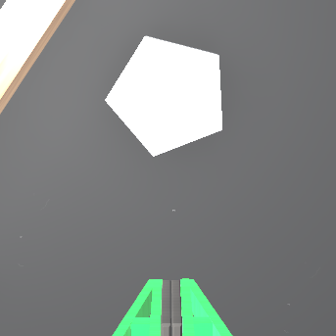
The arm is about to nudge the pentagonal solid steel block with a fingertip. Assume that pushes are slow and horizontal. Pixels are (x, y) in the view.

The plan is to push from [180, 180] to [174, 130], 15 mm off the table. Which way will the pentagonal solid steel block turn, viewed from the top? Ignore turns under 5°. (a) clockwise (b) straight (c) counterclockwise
b
